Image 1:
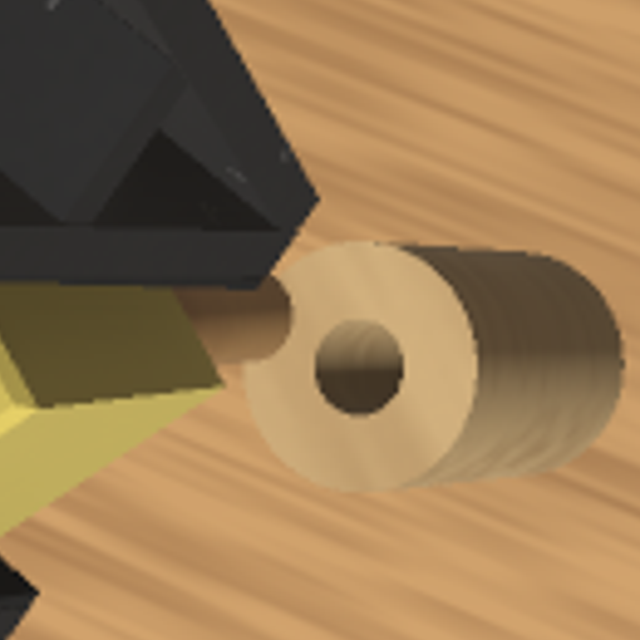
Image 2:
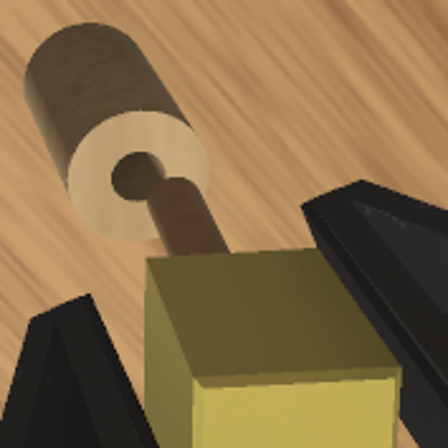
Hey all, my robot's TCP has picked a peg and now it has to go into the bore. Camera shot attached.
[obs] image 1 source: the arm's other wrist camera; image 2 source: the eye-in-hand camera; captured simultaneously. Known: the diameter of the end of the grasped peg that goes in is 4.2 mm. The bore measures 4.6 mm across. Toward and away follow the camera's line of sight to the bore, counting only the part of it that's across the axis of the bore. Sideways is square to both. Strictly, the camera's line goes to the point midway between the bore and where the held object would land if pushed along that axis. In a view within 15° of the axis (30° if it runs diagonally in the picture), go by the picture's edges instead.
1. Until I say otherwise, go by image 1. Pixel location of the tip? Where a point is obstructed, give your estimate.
(254, 314)

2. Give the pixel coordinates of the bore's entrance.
(358, 367)

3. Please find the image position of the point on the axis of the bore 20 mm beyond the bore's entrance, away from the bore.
(178, 371)

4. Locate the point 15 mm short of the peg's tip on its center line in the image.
(99, 326)

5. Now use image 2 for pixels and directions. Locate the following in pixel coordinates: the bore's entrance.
(138, 176)

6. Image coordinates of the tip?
(172, 198)

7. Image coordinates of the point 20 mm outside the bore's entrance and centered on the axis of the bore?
(199, 287)

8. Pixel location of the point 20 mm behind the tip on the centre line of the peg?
(232, 327)

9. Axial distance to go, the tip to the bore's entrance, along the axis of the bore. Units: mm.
10.0 mm

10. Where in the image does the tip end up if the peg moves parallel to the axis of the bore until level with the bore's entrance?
(143, 148)

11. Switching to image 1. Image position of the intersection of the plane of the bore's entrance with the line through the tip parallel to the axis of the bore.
(340, 315)

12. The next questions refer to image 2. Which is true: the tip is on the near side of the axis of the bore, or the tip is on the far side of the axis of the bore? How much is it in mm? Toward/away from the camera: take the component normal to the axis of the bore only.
Near side, 2.1 mm

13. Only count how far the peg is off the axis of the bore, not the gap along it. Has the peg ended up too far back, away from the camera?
No

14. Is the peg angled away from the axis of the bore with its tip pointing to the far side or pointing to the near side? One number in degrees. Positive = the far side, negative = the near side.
-0.3

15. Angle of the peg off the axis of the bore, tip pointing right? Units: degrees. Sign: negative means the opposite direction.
2.5

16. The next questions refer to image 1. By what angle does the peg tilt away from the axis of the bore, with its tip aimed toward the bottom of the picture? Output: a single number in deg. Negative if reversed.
-2.3

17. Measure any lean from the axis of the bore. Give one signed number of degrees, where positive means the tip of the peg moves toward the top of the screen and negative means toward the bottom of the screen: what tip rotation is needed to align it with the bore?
-2.3
